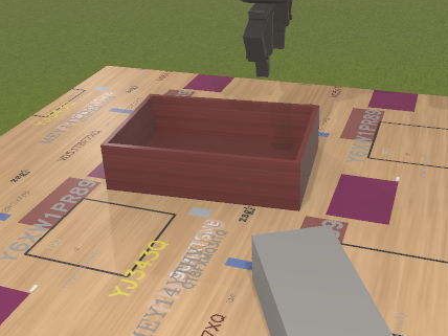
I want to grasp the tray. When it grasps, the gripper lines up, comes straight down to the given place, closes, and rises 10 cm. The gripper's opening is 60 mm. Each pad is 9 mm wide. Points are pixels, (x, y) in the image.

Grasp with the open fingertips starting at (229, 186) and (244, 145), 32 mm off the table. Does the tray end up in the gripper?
Yes.
